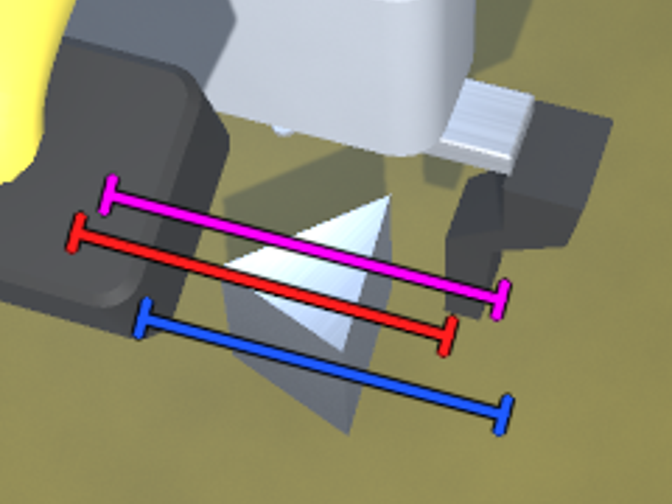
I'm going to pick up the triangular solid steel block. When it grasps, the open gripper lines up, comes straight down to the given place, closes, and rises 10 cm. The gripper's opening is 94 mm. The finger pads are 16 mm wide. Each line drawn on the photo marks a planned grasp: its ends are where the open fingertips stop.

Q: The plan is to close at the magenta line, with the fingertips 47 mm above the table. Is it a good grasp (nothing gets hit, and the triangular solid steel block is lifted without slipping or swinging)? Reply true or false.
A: false
